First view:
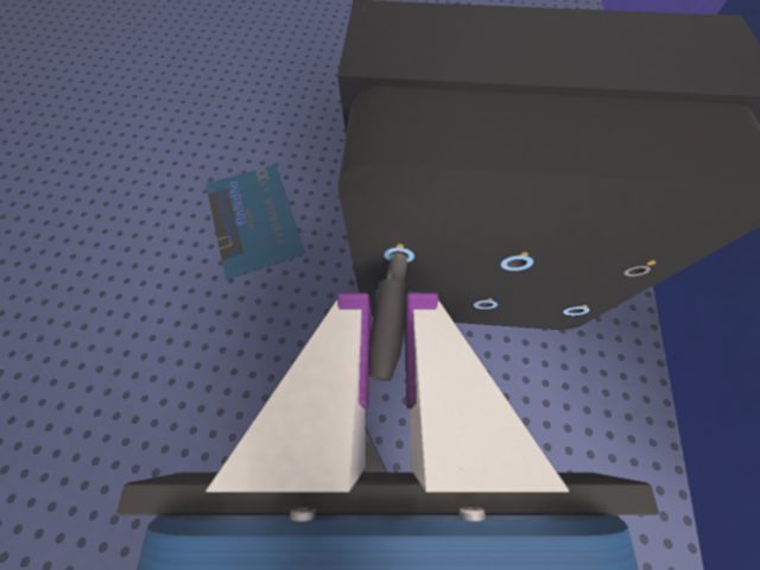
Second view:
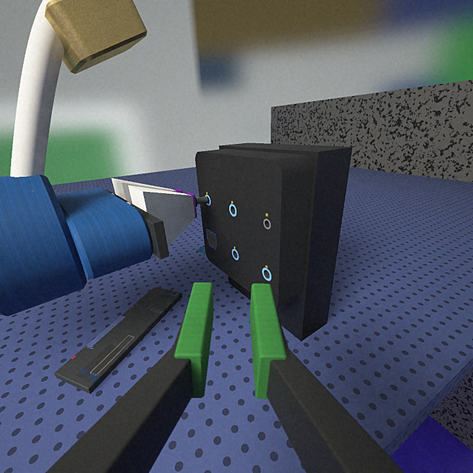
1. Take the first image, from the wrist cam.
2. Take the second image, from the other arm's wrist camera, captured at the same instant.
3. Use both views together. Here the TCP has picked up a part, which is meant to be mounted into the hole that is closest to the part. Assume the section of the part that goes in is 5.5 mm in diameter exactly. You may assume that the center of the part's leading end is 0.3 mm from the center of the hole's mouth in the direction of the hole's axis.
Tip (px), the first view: (399, 255)
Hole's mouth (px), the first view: (399, 255)
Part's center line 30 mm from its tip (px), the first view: (385, 346)
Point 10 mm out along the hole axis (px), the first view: (397, 284)
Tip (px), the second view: (207, 199)
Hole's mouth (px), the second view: (207, 200)
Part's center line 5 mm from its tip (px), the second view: (201, 200)
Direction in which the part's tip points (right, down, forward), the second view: [0.86, -0.23, 0.46]
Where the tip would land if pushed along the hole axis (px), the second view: (207, 199)
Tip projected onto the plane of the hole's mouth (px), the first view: (399, 254)
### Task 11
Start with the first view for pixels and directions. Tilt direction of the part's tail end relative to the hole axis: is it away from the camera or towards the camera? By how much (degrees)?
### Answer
Towards, 1.9°
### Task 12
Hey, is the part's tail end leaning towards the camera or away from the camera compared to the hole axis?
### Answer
Towards
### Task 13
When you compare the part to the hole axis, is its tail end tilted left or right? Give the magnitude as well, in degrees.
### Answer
Left, 4.2°
